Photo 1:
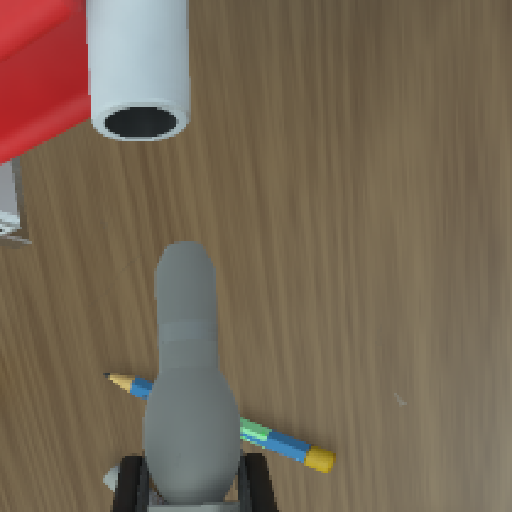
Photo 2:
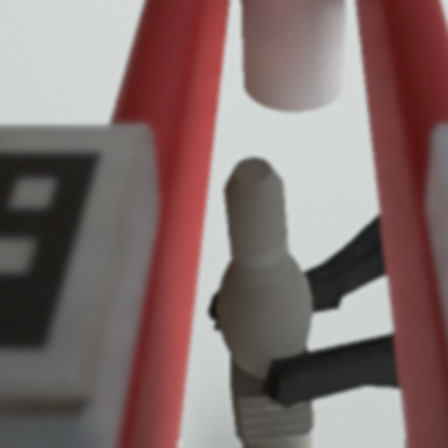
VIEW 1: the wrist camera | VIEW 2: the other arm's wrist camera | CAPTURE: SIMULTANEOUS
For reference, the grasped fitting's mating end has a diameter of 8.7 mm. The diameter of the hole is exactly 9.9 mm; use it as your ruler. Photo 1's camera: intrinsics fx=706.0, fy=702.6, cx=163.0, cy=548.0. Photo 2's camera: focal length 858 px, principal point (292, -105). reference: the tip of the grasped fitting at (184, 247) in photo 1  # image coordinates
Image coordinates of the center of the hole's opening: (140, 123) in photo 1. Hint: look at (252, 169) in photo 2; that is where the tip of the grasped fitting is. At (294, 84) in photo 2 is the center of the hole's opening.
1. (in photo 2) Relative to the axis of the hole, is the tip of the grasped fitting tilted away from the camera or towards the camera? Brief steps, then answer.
Tip at (252, 169)
50 mm back along its center line: (273, 411)
If it were straight, that would be at (259, 426)
The difference has a component of 13.8 px away from the camera
At about 5.72 px/mm, that's 13.8 / 5.72 = 2.4 mm
Its rear end leans asin(2.4 / 50) = 3° that way, so its tip points towards the camera
So: Towards
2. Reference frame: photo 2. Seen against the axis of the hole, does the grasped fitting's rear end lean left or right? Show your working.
Tip at (252, 169)
50 mm back along its center line: (273, 411)
If it were straight, that would be at (259, 426)
The difference has a component of 14.1 px right
At about 6.17 px/mm, that's 14.1 / 6.17 = 2.3 mm
Its rear end leans asin(2.3 / 50) = 3° that way, so its tip points left
So: Right
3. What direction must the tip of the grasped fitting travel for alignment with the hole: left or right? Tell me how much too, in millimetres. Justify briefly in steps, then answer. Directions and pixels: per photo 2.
Tip at (252, 169), hole at (294, 84)
Gap along the axis ≈ 15.4 mm
Pushed straight in, it lands at (249, 74)
Its miss has a component of 44.5 px left
Scale that way ≈ 7.56 px/mm
Offset = 44.5 / 7.56 = 5.9 mm
So: Right, 5.9 mm
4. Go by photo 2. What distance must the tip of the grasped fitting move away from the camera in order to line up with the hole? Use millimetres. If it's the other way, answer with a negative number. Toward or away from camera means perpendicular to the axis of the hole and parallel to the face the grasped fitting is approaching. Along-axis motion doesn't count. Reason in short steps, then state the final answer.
Photo 2: tip at (252, 169), hole at (294, 84)
Photo 1: tip at (184, 247), hole at (140, 123)
Let g be the gap along the axis, d the offset away from photo 2's camera, and s the offset to the right in photo 2
s ≈ -5.9 mm
In photo 2 it looks 11.6 mm out along the axis: 0.84 g - 0.55 d - 0.02 s = 11.6
In photo 1 it looks 5.5 mm across the axis (right is positive): 0.81 d - 0.58 s = 5.5
Solving: g = 15.3 mm, d = 2.6 mm
So: -2.6
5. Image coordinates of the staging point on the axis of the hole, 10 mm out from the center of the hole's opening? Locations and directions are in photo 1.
(143, 201)
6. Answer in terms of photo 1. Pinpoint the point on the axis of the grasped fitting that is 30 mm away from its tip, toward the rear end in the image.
(193, 457)
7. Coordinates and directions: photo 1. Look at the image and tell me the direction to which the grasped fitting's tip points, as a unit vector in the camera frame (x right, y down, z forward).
[-0.05, -0.99, -0.10]
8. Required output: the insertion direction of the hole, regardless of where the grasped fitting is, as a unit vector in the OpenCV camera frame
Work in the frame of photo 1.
[-0.03, -0.99, -0.17]
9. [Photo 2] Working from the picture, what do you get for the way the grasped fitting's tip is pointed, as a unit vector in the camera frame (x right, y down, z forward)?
[-0.05, -0.91, -0.40]
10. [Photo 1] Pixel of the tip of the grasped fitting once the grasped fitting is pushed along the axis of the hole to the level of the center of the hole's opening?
(180, 132)
